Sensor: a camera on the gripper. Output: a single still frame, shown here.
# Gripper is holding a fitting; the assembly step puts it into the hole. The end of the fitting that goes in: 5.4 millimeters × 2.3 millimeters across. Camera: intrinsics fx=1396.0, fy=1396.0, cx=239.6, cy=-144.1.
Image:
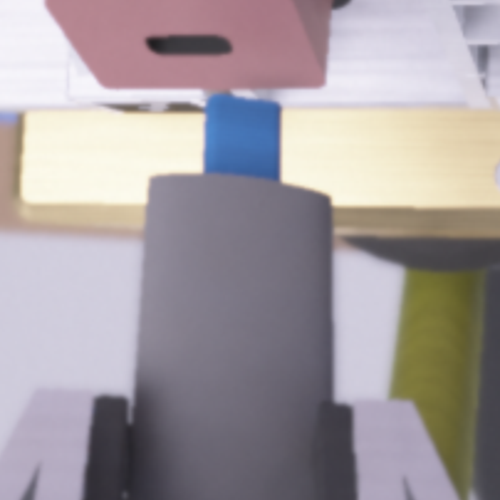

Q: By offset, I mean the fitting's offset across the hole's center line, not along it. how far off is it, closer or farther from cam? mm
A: farther, 2.4 mm
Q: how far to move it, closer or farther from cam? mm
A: closer, 2.4 mm
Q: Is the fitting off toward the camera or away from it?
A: away
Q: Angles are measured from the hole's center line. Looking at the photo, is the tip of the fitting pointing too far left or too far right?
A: It's pointing too far left.
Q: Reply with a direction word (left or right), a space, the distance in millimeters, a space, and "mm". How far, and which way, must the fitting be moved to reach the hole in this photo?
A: left 4.3 mm
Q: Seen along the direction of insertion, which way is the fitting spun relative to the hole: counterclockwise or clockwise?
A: It's spun clockwise.
